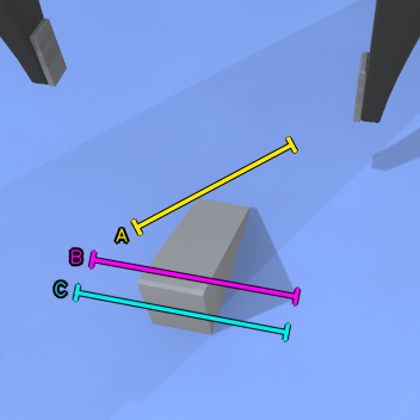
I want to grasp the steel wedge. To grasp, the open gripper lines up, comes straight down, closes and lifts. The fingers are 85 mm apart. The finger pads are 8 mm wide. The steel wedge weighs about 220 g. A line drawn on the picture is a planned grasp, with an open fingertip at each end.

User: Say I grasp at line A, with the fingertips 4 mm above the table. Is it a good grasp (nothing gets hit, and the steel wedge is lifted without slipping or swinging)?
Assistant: No.
